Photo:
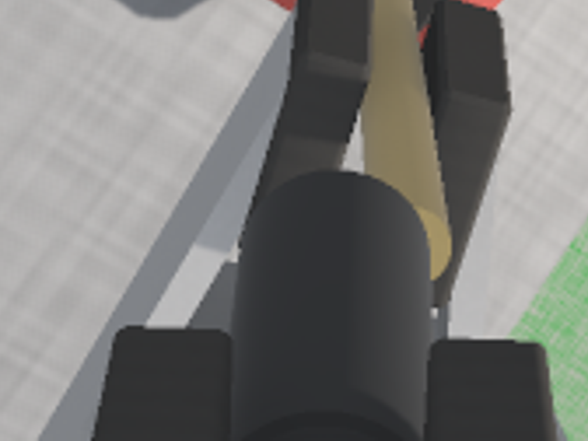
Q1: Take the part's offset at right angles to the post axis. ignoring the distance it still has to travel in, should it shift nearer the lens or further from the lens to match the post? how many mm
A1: further from the lens, 4.2 mm
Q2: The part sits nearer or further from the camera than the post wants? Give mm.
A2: Nearer, 4.2 mm.
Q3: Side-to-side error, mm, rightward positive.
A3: -4.6 mm
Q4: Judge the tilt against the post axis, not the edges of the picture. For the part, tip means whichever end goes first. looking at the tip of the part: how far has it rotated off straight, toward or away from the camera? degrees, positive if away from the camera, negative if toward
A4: -7°
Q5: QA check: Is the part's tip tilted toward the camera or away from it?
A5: The tip is tilted 7° toward the camera.
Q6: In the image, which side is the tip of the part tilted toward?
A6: Right
